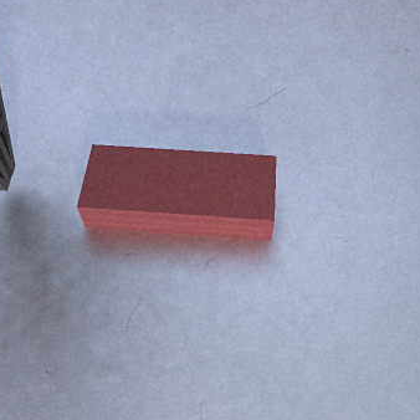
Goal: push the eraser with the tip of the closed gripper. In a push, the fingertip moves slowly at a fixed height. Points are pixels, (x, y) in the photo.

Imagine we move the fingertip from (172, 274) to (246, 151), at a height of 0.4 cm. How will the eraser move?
It slides, and turns counterclockwise by about 50° (seen from above).

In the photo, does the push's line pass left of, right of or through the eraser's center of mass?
Right of it

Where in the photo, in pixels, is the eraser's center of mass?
(180, 192)
